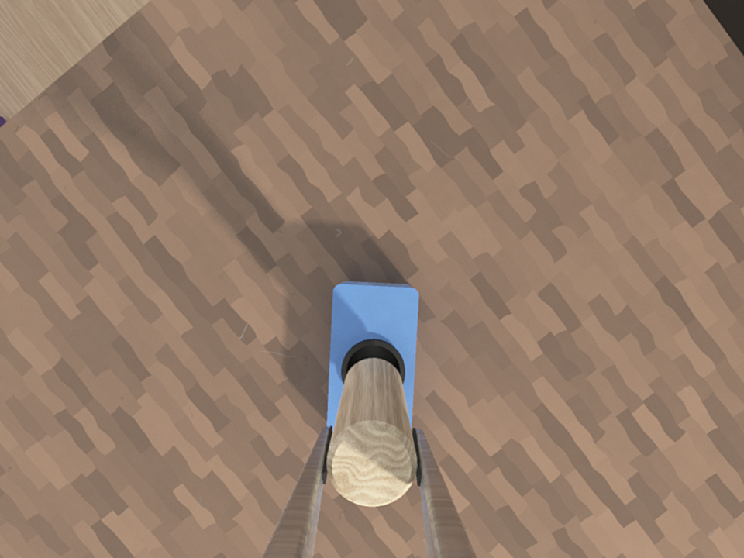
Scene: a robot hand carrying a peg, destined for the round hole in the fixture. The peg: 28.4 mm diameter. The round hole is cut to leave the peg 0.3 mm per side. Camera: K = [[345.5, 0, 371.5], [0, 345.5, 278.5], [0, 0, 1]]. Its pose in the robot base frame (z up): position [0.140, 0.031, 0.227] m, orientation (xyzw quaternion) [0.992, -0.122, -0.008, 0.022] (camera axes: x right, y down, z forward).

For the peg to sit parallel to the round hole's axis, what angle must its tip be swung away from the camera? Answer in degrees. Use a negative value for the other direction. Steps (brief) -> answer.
If it were straight, the peg would be seen about 20° from end-on
It's seen about 22° from end-on
Its rear end leans 22 - 20 = 2° further from the camera, so its tip points nearer to the camera
Answer: 2
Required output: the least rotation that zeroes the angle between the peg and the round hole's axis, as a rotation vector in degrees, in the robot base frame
[-2, 1, 0]
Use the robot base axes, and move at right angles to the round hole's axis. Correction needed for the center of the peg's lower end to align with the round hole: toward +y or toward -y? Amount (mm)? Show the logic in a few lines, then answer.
Move to the right ≈ -0.2 mm, along [0.97, -0.26, 0.00]
Move further from the camera ≈ -2.4 mm, along [-0.26, -0.97, 0.00]
y: -0.2 × -0.26 + -2.4 × -0.97 = 2.4 mm
Answer: 2.4 mm +y
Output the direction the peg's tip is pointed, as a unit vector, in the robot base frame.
[0.01, 0.04, -1.00]
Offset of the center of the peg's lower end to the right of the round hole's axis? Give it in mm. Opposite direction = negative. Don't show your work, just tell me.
0.2
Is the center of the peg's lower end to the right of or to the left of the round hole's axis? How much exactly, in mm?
0.2 mm right
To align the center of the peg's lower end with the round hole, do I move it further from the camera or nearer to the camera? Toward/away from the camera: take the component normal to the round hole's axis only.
nearer
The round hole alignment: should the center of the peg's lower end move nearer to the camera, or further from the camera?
nearer
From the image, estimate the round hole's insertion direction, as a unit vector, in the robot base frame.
[0.00, 0.00, -1.00]
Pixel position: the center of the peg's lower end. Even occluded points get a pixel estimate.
(373, 384)
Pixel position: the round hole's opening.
(373, 372)
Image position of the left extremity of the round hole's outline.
(345, 371)
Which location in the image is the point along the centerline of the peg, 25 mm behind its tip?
(372, 408)
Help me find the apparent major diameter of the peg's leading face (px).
49
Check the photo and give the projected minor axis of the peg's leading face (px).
47
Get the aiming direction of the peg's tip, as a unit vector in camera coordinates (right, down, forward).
[0.01, -0.09, 1.00]
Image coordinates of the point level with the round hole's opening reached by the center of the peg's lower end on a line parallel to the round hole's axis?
(373, 376)
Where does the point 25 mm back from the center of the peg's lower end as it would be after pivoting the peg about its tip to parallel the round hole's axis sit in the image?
(372, 405)
